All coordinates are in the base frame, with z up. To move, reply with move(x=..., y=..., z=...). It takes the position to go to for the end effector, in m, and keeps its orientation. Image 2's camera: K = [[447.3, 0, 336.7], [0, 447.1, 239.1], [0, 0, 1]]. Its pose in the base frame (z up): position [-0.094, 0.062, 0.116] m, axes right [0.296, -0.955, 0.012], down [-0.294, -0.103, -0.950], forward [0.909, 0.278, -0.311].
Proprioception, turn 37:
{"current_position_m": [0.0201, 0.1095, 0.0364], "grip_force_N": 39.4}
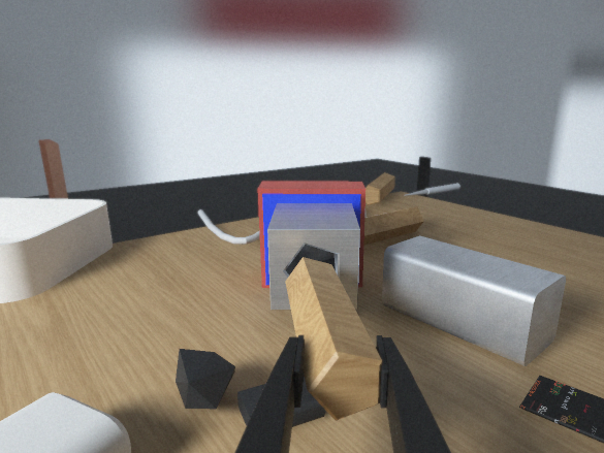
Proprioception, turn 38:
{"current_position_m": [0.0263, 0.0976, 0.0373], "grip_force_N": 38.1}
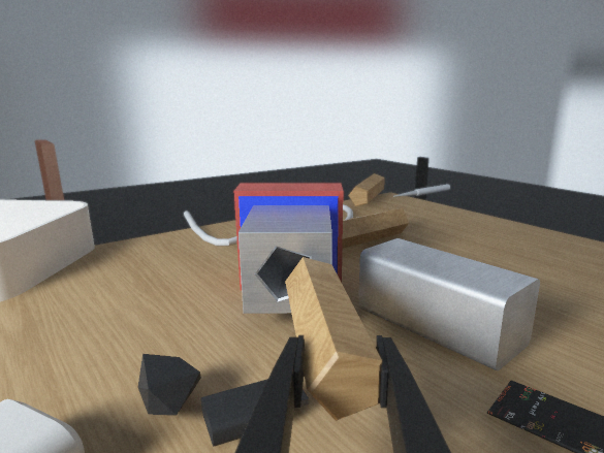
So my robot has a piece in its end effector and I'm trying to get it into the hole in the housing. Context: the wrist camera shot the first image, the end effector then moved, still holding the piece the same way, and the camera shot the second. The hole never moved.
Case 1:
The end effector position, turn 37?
[0.0201, 0.1095, 0.0364]

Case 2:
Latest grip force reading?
38.1 N

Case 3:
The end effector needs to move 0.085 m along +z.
move(x=0.0263, y=0.0976, z=0.1223)
